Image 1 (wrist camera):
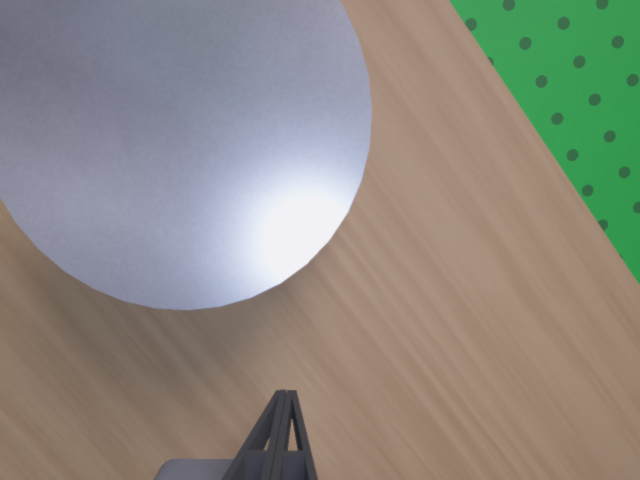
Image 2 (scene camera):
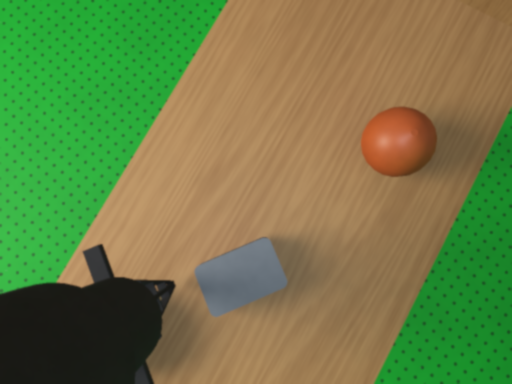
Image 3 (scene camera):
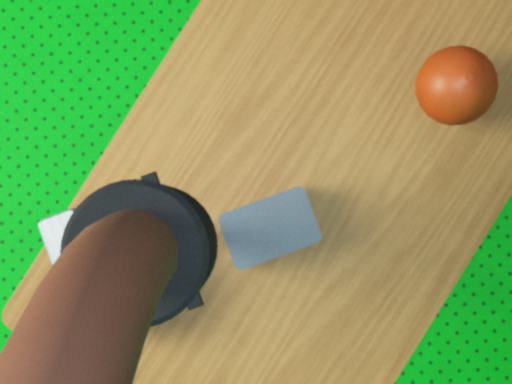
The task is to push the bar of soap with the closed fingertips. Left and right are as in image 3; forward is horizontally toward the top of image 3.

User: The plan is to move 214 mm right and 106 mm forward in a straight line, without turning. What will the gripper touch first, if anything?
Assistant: The bar of soap
